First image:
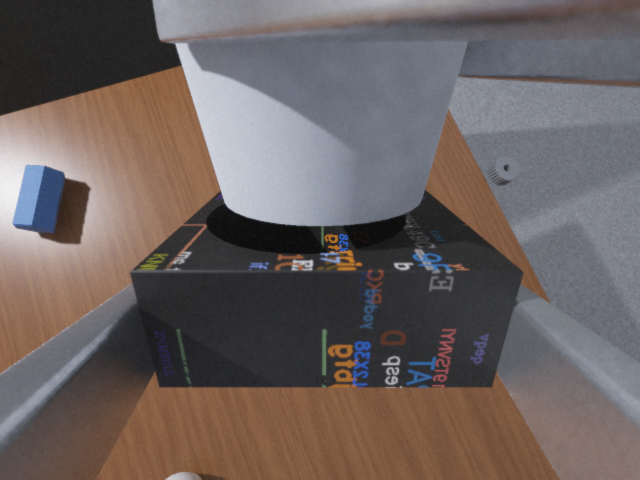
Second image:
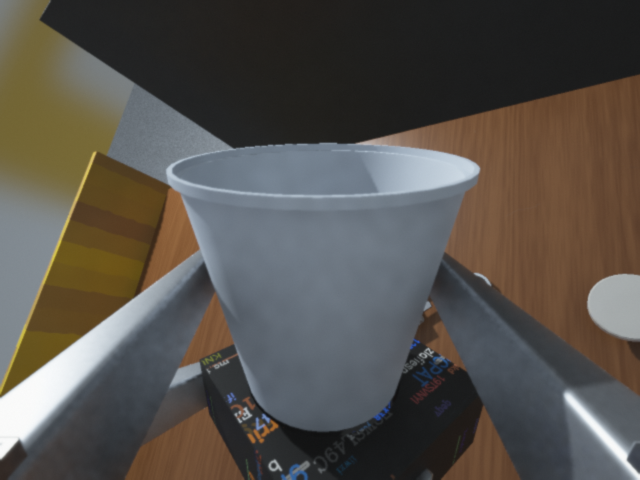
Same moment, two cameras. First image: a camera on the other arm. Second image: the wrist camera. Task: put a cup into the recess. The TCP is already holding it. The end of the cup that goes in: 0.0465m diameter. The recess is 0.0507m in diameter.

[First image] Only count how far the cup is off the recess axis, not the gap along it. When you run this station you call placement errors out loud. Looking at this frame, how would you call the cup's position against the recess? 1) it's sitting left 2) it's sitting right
2
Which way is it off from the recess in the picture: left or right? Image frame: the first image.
Right
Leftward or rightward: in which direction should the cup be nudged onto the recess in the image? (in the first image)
Leftward
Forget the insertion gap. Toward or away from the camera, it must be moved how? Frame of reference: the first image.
Away from the camera
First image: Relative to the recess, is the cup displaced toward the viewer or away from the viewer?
Toward the viewer
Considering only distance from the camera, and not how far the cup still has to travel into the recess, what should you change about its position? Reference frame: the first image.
Move it farther from the camera
